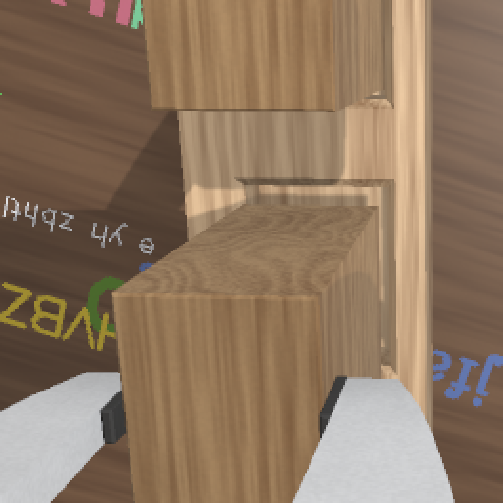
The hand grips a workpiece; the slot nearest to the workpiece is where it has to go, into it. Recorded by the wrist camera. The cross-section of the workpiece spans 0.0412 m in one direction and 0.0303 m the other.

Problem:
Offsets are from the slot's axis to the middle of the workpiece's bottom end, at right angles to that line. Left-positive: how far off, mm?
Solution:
-0.9 mm
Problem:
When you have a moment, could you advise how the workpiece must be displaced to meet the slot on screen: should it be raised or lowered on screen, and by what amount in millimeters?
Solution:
Raised, 1.0 mm
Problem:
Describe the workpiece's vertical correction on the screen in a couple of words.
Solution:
Move it up
